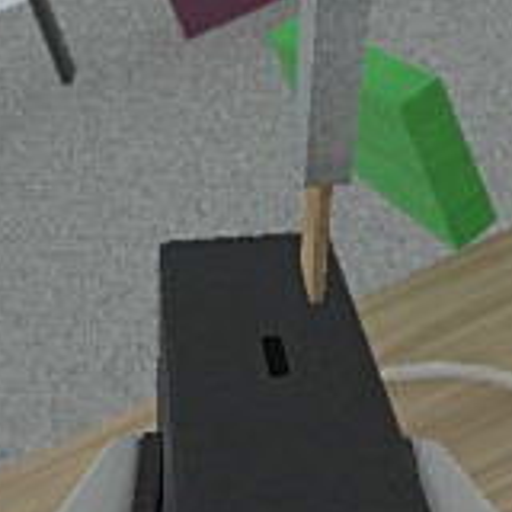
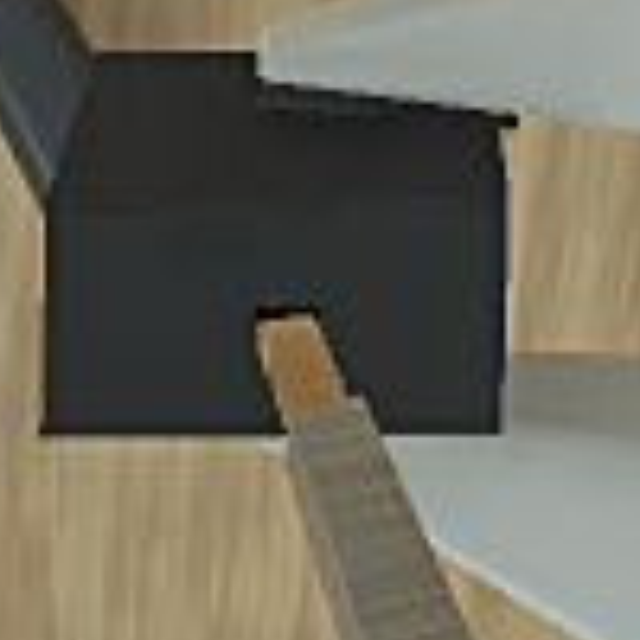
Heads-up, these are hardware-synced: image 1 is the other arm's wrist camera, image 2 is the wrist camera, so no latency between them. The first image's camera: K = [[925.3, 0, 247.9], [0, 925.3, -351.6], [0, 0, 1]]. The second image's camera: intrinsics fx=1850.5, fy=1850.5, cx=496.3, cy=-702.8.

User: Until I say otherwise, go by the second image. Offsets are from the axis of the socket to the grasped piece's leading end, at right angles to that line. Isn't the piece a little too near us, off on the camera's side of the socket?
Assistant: Yes
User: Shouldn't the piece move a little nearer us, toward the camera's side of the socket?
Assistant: No
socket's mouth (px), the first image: [275, 355]
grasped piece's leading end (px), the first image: [311, 280]
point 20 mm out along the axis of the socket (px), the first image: [277, 161]
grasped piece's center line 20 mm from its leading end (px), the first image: [324, 117]
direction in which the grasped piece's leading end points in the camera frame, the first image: [-0.05, 0.97, 0.22]
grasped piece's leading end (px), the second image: [284, 327]
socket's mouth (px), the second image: [287, 320]
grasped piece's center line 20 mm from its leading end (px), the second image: [340, 474]
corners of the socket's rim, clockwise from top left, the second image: [254, 308], [320, 307], [319, 331], [253, 332]
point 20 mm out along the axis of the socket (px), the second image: [275, 467]
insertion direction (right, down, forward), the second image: [-0.07, -0.03, 1.00]
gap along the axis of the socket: 0.74 cm
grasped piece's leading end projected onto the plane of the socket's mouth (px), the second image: [288, 278]
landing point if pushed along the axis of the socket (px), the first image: [310, 352]
